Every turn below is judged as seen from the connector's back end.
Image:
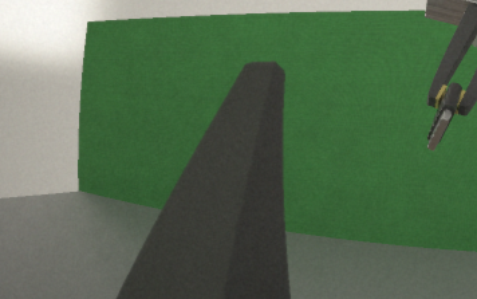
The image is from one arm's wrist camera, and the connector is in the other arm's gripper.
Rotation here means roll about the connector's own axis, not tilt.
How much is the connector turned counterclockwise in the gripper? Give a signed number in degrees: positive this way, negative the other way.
13.8
